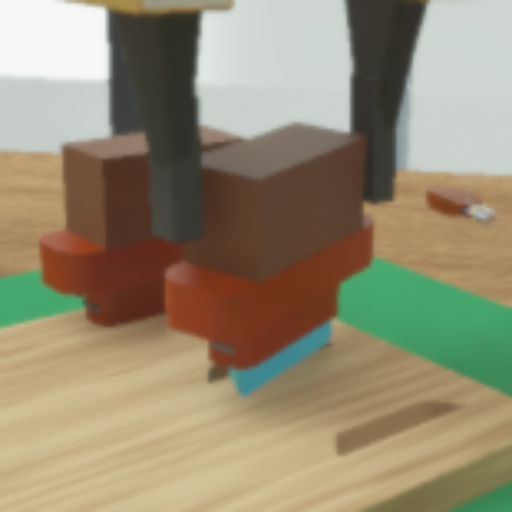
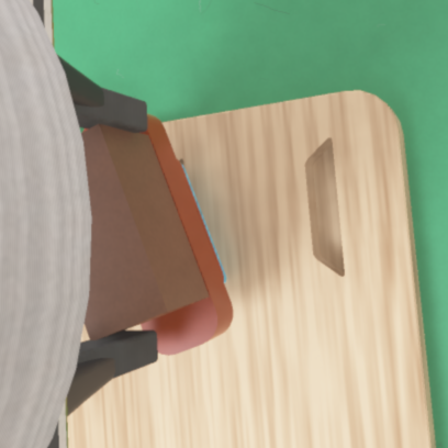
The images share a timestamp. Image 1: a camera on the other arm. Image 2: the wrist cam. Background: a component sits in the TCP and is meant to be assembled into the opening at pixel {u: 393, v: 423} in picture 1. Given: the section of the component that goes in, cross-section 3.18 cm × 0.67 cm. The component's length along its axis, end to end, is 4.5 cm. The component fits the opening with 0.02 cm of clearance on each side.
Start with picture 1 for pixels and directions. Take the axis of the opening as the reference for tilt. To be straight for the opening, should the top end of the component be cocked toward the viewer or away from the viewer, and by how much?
Away from the viewer, 3°
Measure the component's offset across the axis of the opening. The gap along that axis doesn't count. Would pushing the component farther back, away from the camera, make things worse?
Yes
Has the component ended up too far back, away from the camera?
Yes
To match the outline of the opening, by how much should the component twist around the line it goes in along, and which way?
Clockwise, 17°.
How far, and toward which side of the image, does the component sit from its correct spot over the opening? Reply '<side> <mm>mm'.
left 22.9mm
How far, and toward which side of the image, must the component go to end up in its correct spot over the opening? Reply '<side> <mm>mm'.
right 22.9mm
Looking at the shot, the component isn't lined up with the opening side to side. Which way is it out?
Left
